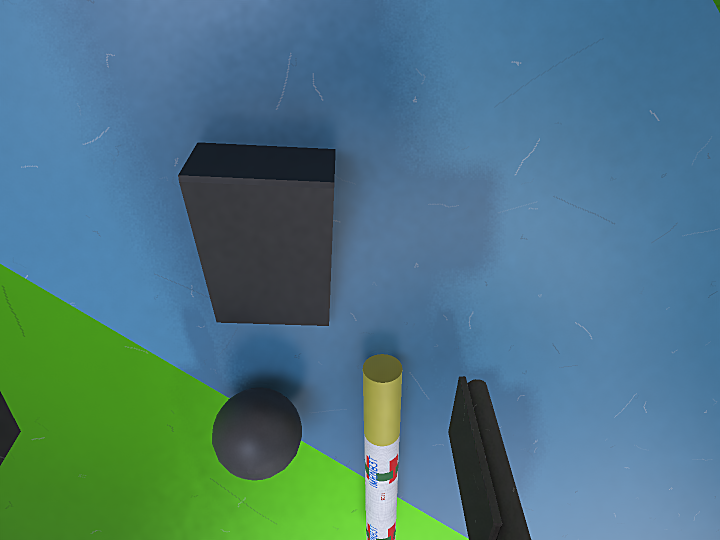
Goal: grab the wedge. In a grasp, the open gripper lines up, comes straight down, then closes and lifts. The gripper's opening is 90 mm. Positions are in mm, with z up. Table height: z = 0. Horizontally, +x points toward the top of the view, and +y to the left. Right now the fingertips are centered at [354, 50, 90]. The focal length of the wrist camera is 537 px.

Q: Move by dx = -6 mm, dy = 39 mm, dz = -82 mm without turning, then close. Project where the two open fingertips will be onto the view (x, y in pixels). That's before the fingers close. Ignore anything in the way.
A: [22, 225] and [295, 229]

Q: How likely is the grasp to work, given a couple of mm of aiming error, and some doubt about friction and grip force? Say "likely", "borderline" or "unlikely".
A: unlikely

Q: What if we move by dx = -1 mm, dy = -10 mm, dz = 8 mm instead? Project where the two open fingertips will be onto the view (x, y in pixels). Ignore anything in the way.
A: [39, 441] and [508, 441]

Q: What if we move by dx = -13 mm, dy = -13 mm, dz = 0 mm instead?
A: [92, 443] and [505, 444]

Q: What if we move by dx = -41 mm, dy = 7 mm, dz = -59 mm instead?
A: [123, 350] and [391, 352]
